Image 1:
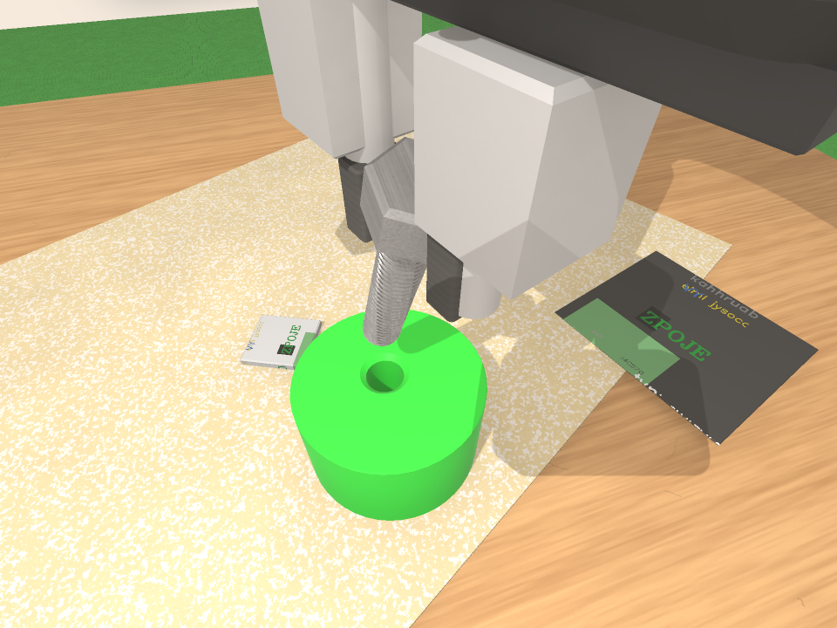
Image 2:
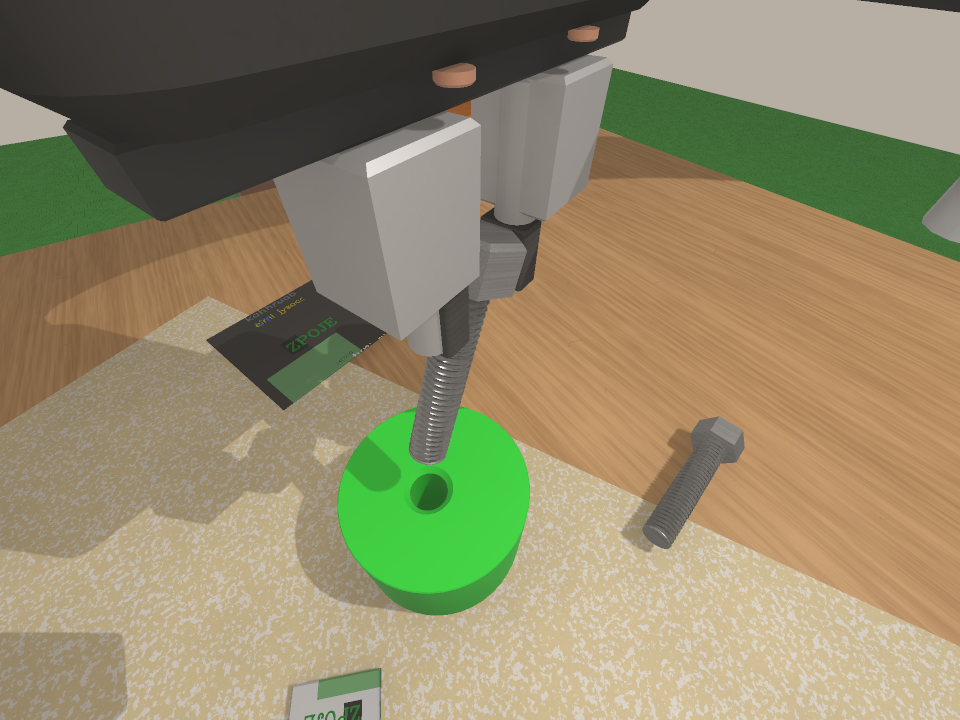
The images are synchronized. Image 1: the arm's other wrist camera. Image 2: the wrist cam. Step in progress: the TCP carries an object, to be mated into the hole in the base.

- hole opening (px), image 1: (384, 372)
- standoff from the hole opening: 0.026 m
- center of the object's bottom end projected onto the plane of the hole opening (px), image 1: (385, 377)
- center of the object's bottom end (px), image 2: (427, 450)
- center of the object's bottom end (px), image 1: (381, 329)
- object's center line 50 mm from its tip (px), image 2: (462, 306)
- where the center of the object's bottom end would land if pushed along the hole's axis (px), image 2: (434, 486)
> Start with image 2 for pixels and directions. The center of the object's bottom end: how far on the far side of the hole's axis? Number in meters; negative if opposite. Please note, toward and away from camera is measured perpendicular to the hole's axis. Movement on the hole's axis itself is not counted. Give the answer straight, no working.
+0.001
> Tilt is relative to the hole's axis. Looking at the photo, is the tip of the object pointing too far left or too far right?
It's pointing too far left.
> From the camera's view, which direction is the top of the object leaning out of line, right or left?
Right
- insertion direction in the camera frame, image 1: [0.00, 0.67, 0.74]
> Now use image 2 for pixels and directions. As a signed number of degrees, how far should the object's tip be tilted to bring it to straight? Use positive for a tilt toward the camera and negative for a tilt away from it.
-11°
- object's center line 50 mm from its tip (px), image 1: (408, 238)
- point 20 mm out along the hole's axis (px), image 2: (422, 463)
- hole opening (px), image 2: (428, 489)
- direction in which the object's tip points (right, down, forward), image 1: [-0.19, 0.41, 0.89]
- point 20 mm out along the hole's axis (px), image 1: (381, 336)
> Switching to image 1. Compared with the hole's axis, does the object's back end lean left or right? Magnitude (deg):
right, 8°
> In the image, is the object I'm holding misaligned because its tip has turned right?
No
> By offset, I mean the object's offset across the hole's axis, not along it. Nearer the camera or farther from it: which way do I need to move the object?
Farther from it.
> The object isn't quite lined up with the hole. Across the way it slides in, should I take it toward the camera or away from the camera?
away
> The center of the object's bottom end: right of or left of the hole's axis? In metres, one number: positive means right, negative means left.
0.000
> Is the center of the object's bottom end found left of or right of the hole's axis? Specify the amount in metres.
0.000 m
